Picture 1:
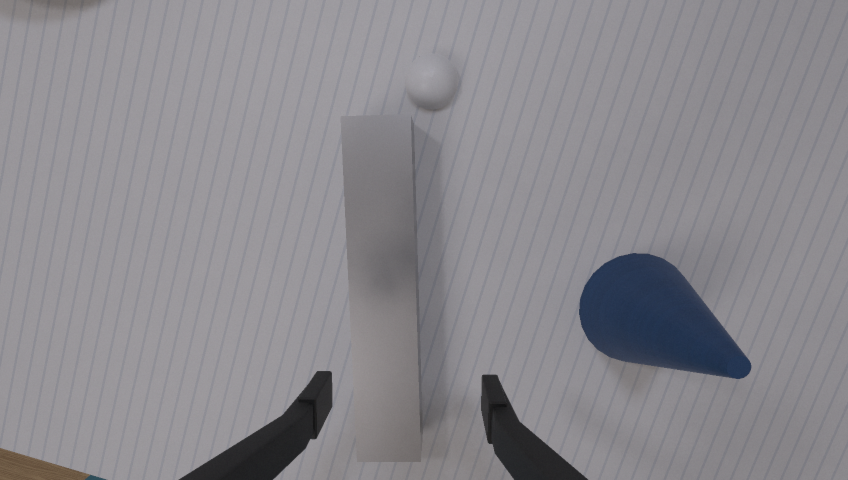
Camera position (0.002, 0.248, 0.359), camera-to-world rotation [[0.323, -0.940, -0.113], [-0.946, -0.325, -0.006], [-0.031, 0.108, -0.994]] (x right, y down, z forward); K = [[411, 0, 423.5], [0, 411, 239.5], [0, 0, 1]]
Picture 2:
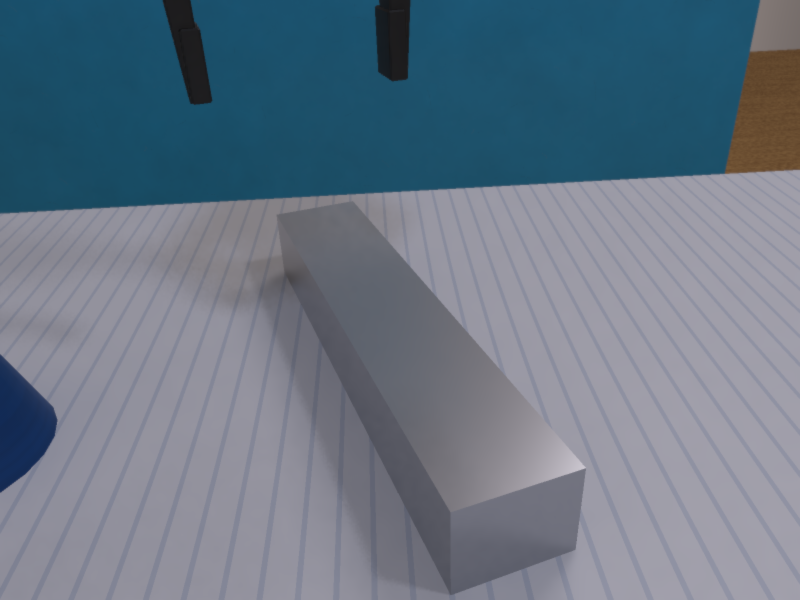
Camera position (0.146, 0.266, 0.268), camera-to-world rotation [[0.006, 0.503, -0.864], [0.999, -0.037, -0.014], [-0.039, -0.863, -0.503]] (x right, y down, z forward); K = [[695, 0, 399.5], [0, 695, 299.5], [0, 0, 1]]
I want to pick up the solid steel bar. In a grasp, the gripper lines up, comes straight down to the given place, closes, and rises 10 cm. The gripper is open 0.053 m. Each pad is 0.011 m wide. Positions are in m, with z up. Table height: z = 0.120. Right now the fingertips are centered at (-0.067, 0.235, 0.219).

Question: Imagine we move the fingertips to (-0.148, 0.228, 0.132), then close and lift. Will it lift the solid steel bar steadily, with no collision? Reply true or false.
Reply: false
